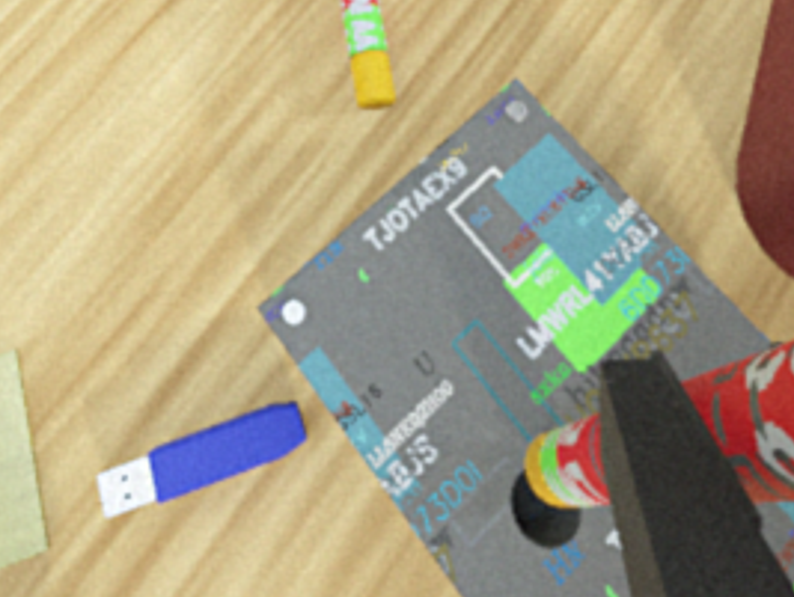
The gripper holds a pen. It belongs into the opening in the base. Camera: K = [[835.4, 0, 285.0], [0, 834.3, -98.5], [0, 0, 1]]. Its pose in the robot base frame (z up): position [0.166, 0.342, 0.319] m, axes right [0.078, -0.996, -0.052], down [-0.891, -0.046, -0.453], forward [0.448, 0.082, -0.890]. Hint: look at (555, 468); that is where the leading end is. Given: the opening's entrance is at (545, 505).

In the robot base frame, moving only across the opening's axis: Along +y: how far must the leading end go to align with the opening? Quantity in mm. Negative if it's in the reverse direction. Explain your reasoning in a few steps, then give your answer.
Move right ≈ -1.6 mm, along [0.08, -1.00, 0.00]
Move down in the image ≈ 6.0 mm, along [-1.00, -0.08, 0.00]
y: -1.6 × -1.0 + 6.0 × -0.08 = 1.1 mm
Answer: 1.1
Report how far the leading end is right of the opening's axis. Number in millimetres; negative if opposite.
1.6
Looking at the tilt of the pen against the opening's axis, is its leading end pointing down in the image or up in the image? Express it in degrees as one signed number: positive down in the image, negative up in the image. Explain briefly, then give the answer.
Leading end at (555, 468)
50 mm back along its center line: (635, 453)
If it were straight, that would be at (649, 529)
The difference has a component of 76.4 px up in the image
At about 9.63 px/mm, that's 76.4 / 9.63 = 7.9 mm
Its tail end leans asin(7.9 / 50) = 9° that way, so its leading end points down in the image
Answer: 9
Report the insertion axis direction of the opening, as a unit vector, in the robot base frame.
[0.00, 0.00, -1.00]
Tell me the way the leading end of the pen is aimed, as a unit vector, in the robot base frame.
[-0.16, -0.01, -0.99]
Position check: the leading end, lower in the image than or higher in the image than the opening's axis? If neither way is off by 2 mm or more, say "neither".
higher
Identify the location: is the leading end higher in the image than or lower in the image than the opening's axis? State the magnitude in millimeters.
6.0 mm higher
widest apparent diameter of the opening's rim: 87 px
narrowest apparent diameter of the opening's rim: 69 px
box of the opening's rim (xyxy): [510, 464, 581, 548]
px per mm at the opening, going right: 5.7
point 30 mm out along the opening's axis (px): (591, 544)
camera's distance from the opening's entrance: 19.0 cm
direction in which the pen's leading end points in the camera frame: [0.05, 0.59, 0.81]
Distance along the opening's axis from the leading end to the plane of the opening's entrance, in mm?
Hard to tell when looking along the axis: about 0 to 9 mm. A look from the side would settle it.
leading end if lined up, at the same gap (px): (550, 509)
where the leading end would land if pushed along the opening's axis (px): (550, 465)
